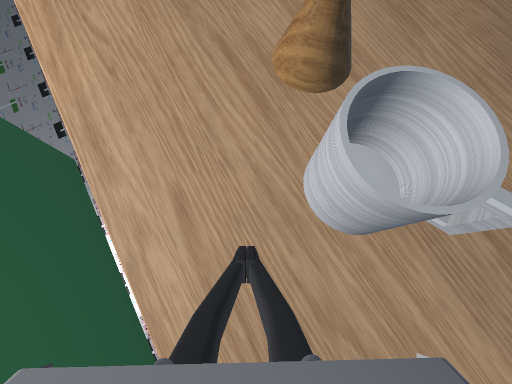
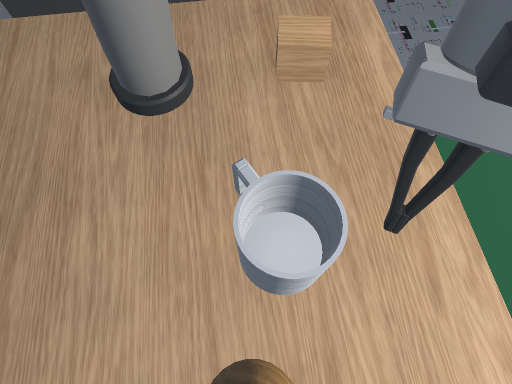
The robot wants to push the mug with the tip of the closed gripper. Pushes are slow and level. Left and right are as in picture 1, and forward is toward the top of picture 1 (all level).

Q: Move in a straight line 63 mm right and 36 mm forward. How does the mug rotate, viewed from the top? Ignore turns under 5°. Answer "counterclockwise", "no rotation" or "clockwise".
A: no rotation

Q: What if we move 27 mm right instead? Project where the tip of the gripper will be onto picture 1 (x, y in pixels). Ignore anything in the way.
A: (286, 255)
